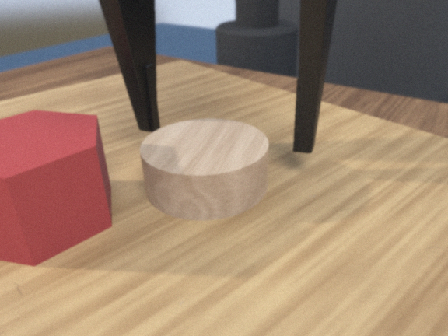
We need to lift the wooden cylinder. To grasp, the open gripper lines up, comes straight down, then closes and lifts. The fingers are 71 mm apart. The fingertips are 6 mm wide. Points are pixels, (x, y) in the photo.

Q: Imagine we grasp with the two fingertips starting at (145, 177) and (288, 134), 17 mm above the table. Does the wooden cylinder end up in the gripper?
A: Yes.
